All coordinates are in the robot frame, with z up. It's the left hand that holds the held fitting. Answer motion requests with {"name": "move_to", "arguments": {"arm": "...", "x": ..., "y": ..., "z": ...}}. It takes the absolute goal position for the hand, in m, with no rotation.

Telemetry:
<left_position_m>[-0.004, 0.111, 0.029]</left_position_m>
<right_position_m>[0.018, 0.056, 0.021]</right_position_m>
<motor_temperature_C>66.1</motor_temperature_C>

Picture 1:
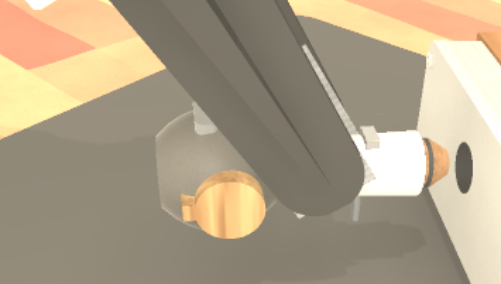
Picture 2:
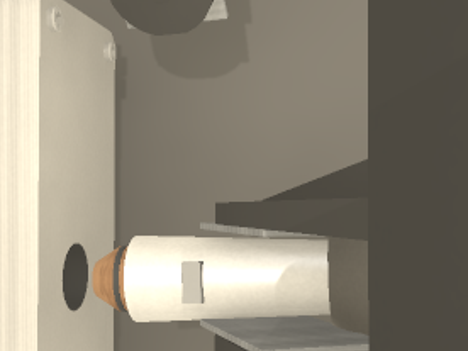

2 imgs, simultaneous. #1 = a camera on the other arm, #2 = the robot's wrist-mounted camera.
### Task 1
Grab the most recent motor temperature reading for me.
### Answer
66.1 C
